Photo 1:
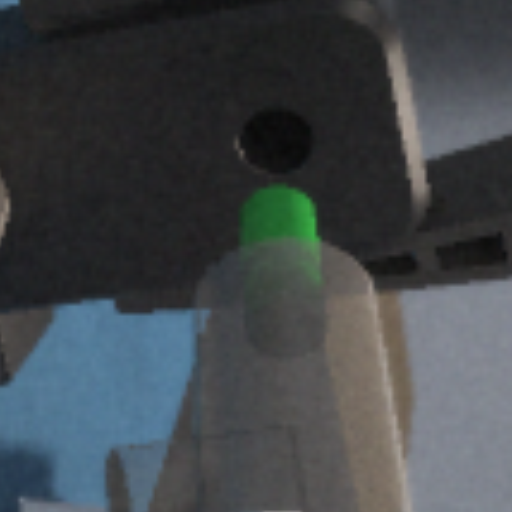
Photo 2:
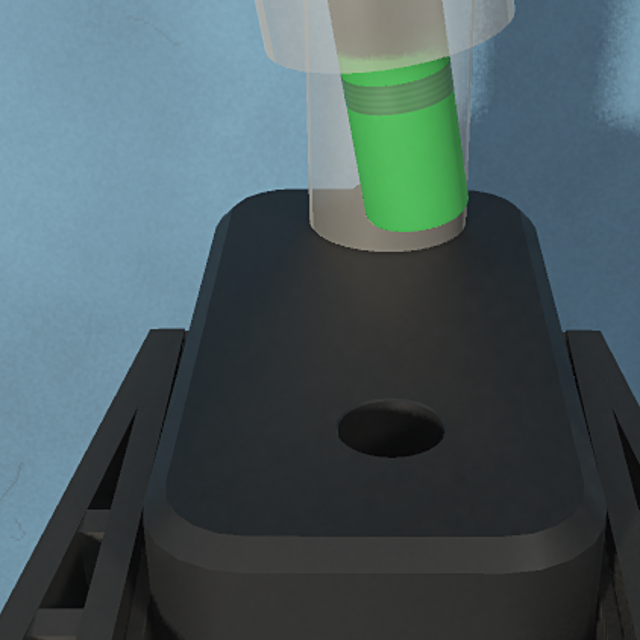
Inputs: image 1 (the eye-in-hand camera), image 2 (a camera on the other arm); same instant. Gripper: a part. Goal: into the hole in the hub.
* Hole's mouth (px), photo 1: (276, 142)
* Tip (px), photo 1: (277, 214)
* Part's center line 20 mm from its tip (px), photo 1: (289, 365)
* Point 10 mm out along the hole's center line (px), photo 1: (274, 187)
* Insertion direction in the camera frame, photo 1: [-0.05, -0.33, 0.94]
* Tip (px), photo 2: (417, 209)
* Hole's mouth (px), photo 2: (391, 426)
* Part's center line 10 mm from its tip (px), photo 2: (395, 70)
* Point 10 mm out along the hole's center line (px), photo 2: (392, 310)
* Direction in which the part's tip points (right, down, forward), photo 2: [0.15, 0.83, 0.53]
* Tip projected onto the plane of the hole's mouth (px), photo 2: (413, 432)
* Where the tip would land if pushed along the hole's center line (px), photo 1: (280, 127)
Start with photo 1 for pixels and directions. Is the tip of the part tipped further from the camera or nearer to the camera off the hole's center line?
Nearer
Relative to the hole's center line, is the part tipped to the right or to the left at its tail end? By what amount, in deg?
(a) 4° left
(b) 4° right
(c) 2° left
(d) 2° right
b
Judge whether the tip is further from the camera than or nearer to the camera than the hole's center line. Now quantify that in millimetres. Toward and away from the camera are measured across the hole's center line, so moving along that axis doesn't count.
2 mm nearer
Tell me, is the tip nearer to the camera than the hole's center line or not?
Yes
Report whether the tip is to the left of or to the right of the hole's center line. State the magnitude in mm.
0 mm
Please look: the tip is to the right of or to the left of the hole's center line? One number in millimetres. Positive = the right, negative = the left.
0
